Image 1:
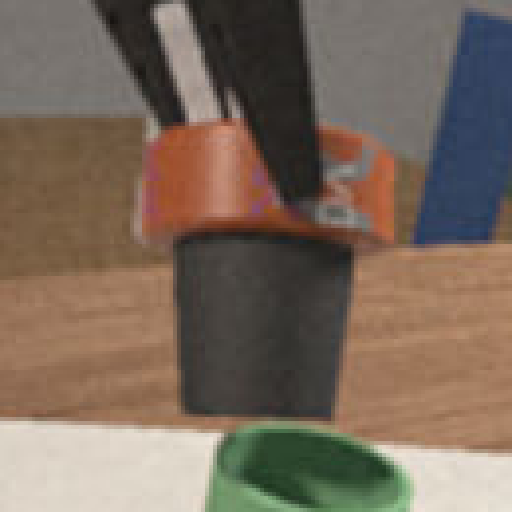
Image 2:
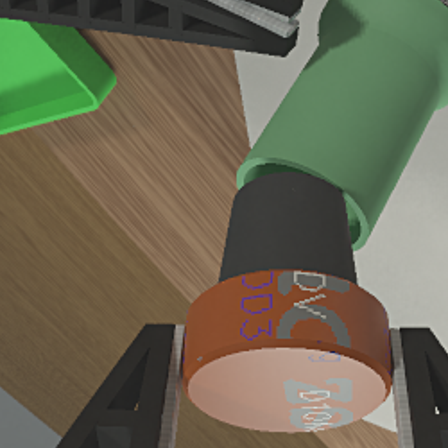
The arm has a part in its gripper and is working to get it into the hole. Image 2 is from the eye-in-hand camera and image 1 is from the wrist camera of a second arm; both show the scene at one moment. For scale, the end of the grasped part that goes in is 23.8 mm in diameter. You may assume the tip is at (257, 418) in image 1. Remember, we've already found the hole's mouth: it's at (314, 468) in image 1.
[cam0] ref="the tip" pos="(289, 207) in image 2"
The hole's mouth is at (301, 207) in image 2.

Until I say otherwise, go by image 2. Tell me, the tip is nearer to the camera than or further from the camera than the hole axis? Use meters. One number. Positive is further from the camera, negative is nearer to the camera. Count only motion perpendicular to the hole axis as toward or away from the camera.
-0.009
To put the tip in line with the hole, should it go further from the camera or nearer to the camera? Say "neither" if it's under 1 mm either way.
Further
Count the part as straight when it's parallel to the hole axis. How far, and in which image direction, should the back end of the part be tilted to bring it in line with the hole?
23° to the left
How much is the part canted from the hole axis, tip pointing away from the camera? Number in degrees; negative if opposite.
11
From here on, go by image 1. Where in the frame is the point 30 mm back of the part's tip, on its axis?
(266, 195)
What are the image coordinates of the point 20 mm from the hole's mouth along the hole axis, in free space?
(345, 332)
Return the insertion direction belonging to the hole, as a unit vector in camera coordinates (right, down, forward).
[-0.17, 0.84, 0.51]
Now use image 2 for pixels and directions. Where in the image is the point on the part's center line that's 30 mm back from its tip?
(287, 358)
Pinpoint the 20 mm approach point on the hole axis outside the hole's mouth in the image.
(253, 292)
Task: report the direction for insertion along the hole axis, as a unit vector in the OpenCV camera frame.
[0.40, -0.78, 0.48]
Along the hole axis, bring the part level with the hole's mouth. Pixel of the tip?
(304, 181)
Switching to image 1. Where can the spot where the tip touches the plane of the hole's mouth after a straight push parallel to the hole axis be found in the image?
(248, 460)
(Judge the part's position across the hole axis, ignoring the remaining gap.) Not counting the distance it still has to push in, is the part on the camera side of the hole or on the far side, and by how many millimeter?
On the camera side, 2 mm.
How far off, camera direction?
2 mm too close to the camera.
